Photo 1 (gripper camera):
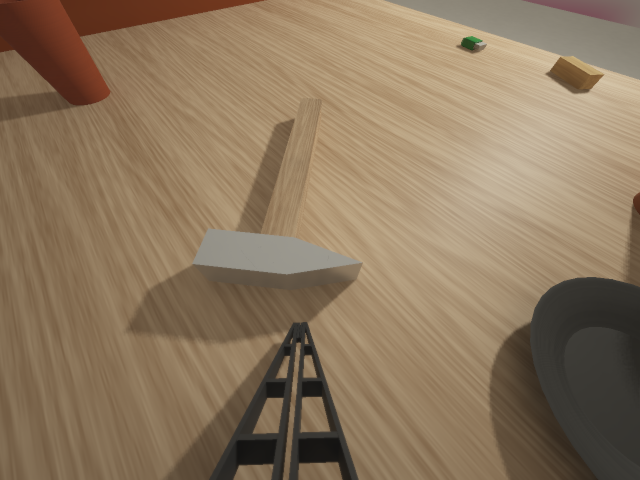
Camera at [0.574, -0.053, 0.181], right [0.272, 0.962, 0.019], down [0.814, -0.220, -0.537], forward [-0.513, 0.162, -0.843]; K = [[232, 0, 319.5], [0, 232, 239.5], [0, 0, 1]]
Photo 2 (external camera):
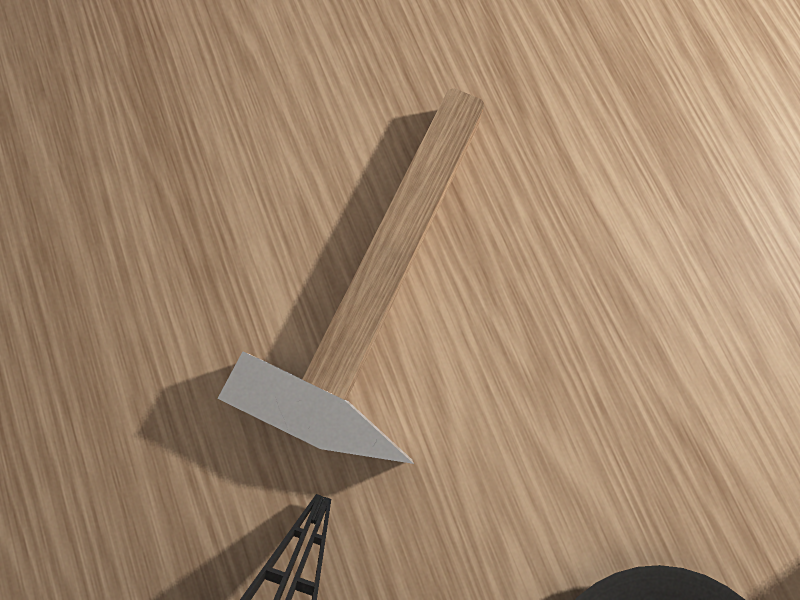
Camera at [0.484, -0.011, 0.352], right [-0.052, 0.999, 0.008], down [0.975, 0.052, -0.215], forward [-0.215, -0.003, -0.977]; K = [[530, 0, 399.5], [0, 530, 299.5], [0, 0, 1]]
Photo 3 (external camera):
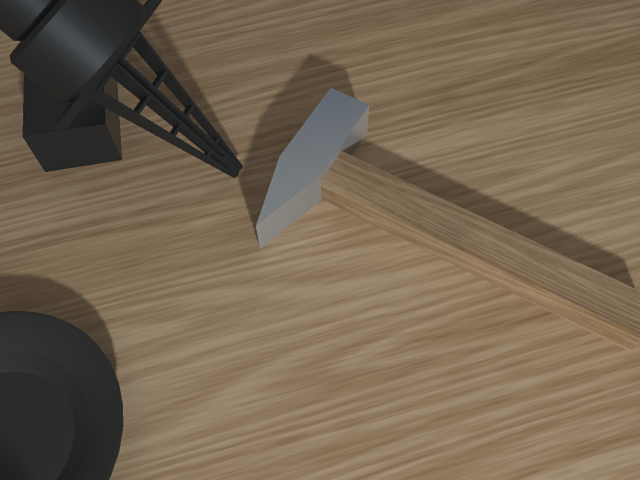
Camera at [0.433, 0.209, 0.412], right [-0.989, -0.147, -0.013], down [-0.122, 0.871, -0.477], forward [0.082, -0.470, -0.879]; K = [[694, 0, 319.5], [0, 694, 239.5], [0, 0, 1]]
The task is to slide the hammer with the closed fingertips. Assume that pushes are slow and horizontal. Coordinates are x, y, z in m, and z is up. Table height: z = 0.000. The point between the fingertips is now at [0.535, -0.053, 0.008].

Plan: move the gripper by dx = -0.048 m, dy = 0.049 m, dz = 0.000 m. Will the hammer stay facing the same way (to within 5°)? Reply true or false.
false

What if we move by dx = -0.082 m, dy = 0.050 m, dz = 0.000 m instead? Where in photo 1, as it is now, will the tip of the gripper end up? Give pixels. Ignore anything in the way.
[332, 221]

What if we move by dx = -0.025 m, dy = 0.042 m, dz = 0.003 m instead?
[345, 276]

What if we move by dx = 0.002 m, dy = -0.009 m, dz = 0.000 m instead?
[289, 331]

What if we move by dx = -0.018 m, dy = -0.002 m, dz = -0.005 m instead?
[293, 303]

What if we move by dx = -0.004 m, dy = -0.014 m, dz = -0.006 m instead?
[281, 325]
